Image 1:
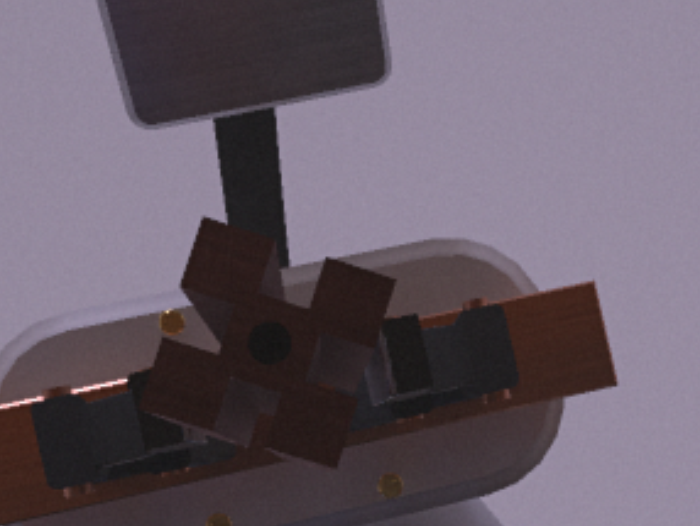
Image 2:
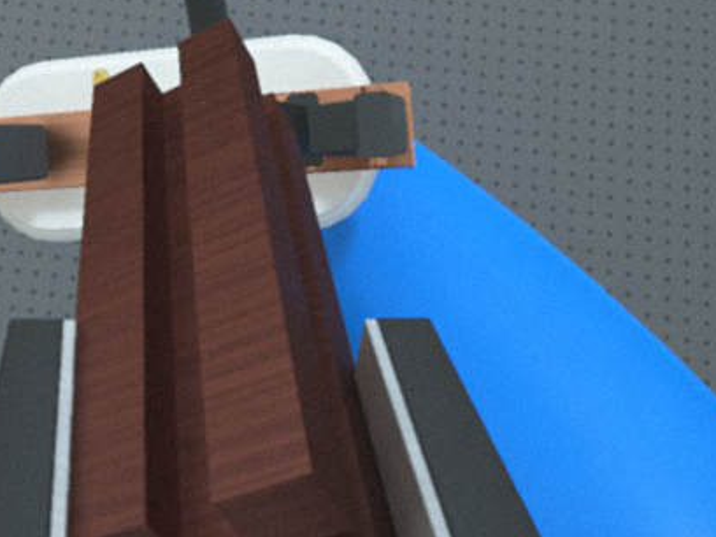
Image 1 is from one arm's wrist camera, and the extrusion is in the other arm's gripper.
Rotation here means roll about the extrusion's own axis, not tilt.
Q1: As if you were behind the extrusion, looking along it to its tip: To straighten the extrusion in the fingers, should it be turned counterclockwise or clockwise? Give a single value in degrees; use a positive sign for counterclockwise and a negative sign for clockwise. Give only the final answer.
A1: -30

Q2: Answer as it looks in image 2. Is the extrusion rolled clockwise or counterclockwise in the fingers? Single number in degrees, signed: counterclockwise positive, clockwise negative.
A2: 30

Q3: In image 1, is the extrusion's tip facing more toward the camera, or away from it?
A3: Toward
